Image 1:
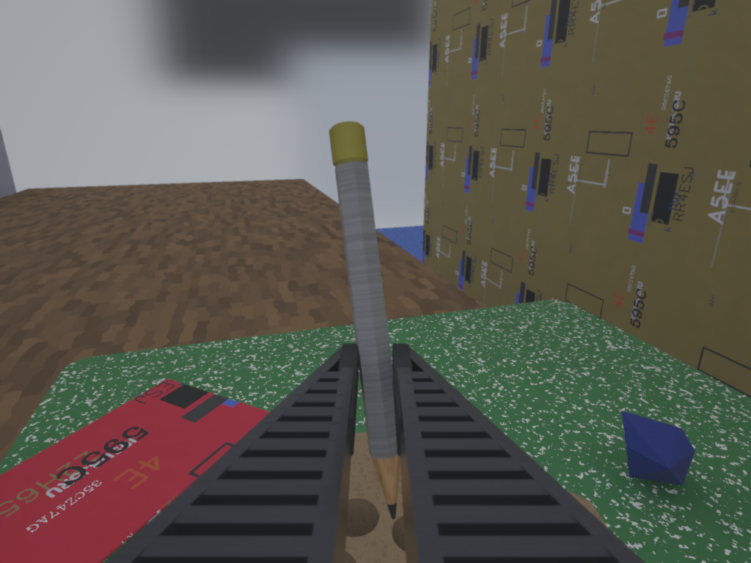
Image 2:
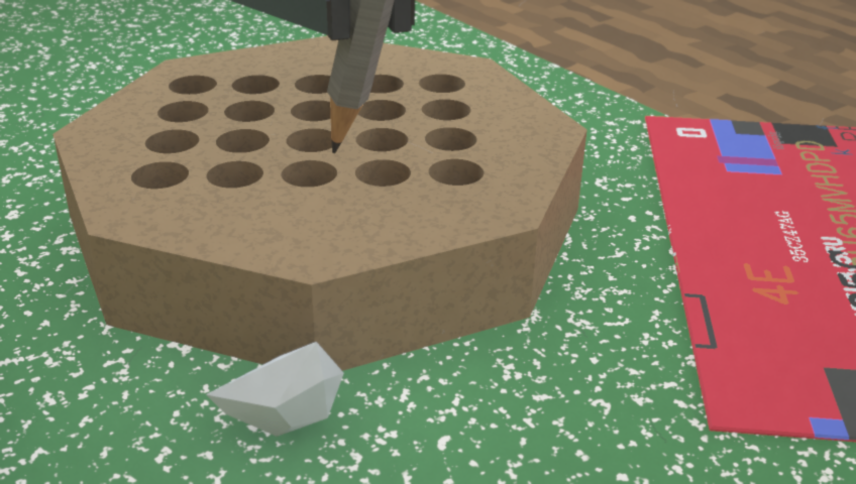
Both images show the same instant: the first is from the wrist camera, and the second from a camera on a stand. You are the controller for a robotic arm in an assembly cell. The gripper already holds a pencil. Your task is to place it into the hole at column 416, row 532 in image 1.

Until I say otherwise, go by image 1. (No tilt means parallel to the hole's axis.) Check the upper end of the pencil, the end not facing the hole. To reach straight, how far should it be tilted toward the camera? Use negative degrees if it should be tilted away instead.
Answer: 18°

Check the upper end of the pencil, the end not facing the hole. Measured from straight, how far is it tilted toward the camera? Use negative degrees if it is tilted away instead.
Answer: -18°

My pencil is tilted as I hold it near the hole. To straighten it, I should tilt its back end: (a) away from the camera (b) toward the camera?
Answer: b

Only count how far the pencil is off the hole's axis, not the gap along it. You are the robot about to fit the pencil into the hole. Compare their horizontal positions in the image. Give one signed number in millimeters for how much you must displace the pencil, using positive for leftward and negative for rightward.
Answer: -6.9 mm

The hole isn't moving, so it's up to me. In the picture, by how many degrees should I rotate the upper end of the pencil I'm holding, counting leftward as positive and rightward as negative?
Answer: -8°

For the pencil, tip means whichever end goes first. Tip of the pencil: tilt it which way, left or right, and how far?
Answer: 8° to the left

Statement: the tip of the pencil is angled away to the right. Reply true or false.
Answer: true
